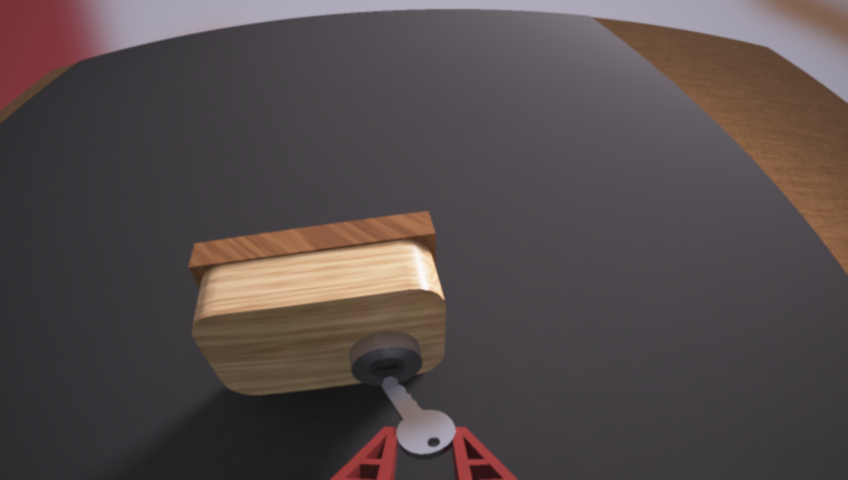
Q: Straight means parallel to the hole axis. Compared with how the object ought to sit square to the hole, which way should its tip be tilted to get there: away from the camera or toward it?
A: Toward it

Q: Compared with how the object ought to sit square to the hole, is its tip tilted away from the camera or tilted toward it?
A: Away from the camera

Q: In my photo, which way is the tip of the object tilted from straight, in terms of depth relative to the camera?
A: Away from the camera

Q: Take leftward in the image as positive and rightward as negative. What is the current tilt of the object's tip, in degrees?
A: 17°

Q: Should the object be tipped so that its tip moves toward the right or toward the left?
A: Its tip should move toward the right.

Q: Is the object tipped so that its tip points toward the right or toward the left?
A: Its tip points toward the left.
